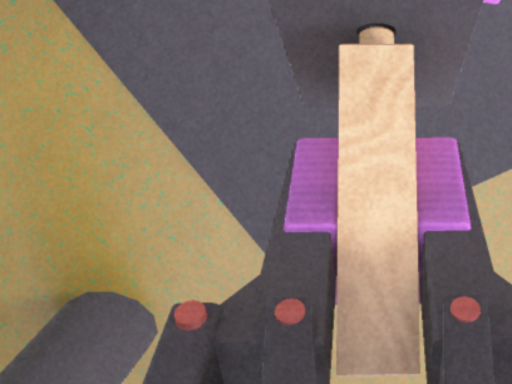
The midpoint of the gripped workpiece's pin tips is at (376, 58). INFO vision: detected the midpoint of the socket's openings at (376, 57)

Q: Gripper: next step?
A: It's lined up and straight, so guide it straight in.
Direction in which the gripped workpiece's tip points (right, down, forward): [-0.01, -0.96, 0.26]
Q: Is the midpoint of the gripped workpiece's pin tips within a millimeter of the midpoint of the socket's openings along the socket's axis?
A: Yes
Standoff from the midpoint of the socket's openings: 0.1 mm
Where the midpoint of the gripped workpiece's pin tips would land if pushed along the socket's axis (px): (376, 57)
